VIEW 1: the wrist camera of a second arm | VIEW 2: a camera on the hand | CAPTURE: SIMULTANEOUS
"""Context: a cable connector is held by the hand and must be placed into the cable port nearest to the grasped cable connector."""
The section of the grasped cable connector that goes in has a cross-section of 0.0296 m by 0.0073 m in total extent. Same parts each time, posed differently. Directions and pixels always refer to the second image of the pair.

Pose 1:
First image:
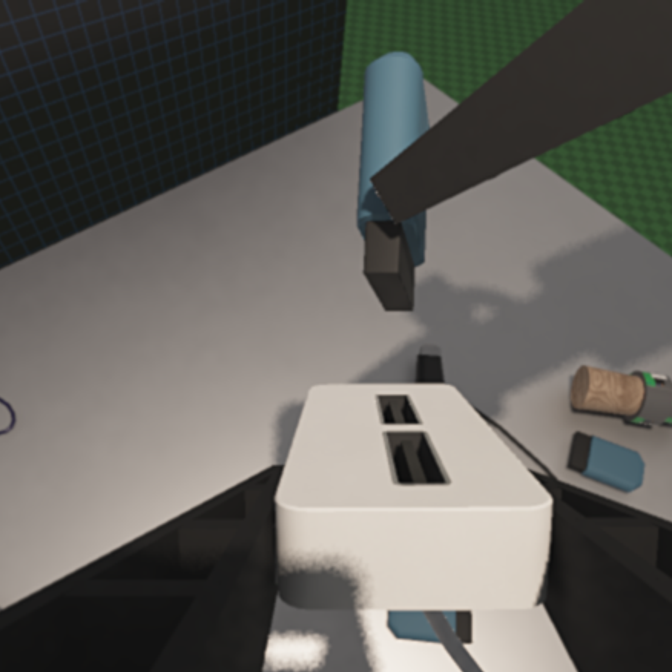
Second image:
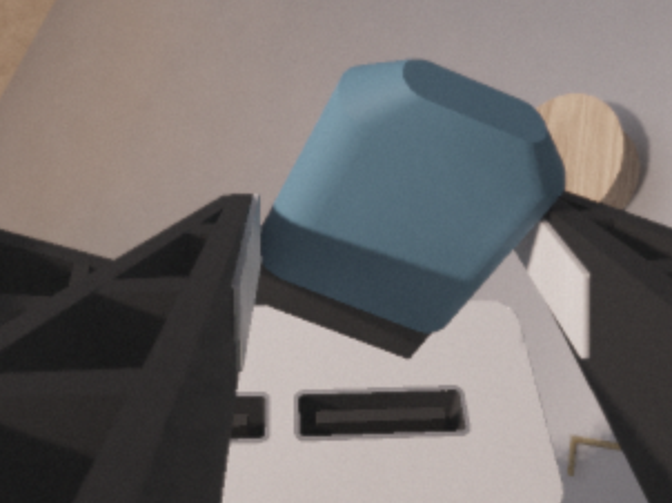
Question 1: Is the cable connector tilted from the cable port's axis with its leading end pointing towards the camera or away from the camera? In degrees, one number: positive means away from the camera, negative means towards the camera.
0
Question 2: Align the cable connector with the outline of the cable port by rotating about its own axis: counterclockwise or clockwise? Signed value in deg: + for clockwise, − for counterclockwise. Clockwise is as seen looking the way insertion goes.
-13
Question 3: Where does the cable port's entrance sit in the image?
[381, 412]
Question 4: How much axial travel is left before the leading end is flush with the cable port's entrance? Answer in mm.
28.5 mm

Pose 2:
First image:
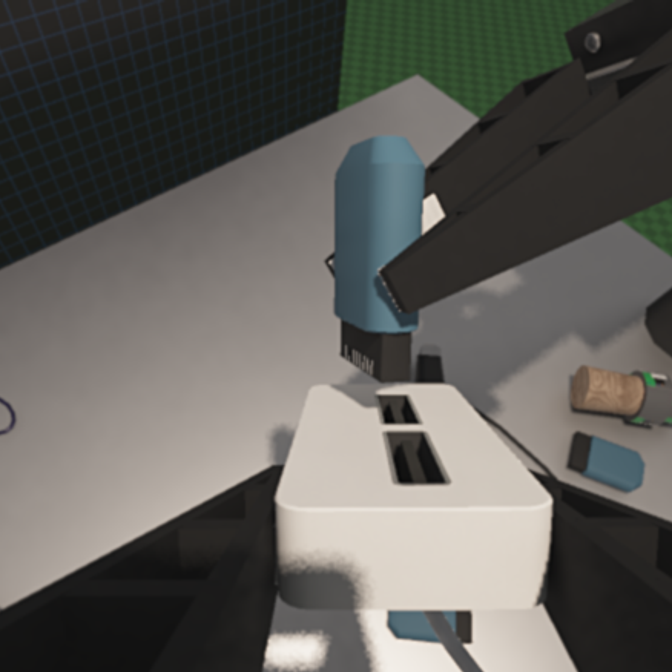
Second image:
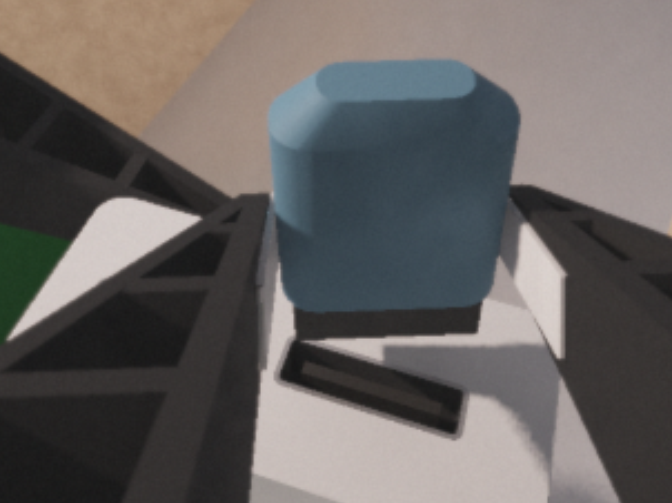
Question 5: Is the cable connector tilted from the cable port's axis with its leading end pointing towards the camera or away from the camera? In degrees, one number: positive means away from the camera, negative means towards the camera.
1
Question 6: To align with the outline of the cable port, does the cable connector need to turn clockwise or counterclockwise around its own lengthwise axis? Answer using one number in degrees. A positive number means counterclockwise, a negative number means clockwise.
-19
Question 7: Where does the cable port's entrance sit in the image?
[371, 385]
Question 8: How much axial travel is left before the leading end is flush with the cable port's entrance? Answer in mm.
10.2 mm
